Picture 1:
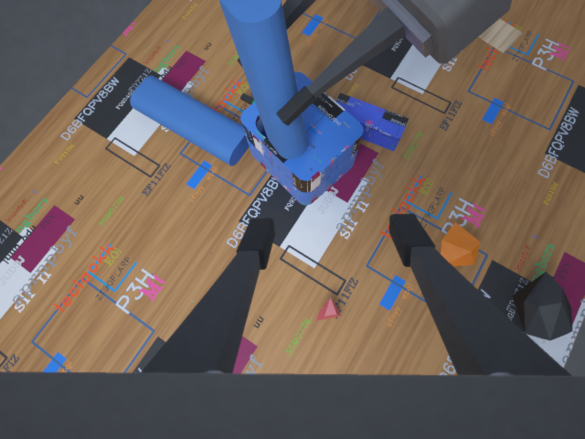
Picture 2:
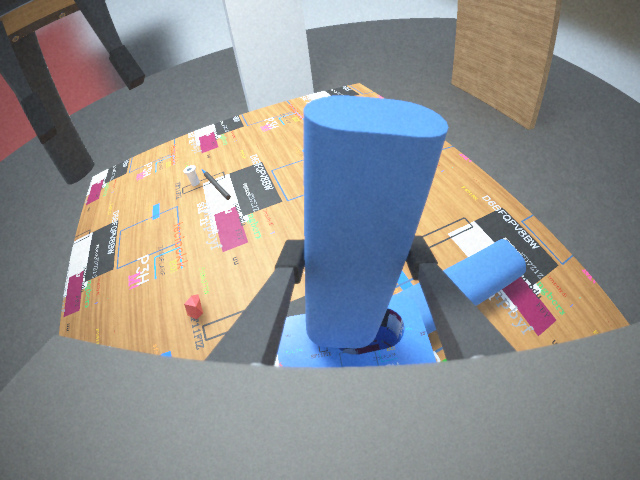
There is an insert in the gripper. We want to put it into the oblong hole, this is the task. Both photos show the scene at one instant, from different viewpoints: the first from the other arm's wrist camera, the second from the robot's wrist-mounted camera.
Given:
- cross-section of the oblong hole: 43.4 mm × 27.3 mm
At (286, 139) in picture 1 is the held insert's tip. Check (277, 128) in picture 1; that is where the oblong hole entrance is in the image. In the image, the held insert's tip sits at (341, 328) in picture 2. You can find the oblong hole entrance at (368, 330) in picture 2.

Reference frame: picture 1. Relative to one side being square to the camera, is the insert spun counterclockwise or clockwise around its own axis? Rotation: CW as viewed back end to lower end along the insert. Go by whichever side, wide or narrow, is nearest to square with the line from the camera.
counterclockwise
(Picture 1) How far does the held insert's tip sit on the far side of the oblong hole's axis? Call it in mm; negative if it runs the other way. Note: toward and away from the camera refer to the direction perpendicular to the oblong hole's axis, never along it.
-14.2
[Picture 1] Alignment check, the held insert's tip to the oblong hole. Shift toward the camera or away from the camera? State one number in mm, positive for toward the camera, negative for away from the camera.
-14.2
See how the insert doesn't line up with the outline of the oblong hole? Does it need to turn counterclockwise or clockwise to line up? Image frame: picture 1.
counterclockwise
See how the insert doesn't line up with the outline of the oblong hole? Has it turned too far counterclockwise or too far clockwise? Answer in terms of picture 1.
clockwise
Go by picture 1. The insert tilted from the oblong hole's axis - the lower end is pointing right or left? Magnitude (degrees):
5 degrees right
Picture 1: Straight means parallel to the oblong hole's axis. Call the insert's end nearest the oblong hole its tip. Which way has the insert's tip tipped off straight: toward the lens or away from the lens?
Toward the lens, by 6°.
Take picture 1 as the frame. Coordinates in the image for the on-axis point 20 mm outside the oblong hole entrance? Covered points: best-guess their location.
(275, 115)
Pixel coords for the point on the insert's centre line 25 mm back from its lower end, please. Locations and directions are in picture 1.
(281, 120)
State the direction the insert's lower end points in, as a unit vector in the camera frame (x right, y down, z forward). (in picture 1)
[0.14, 0.37, 0.92]
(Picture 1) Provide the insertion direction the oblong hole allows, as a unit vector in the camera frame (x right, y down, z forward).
[0.04, 0.29, 0.96]
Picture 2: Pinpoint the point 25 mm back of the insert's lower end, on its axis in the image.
(345, 306)
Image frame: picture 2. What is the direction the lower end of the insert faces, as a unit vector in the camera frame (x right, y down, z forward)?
[-0.03, 0.68, 0.73]
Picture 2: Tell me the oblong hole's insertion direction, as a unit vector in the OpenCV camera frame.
[0.10, 0.65, 0.75]
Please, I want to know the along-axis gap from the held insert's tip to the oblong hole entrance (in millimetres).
4.3
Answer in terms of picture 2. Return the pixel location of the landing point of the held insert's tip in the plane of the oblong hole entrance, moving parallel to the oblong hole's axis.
(342, 331)
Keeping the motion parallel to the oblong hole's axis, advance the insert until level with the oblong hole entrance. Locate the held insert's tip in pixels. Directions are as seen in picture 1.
(287, 141)
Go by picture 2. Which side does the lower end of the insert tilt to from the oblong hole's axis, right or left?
left
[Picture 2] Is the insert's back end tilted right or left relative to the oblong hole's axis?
right
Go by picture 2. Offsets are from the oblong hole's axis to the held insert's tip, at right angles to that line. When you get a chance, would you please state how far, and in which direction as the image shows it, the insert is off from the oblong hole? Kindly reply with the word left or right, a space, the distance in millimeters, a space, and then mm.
left 15.7 mm
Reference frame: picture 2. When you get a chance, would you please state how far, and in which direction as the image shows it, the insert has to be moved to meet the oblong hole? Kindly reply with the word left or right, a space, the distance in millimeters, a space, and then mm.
right 15.7 mm
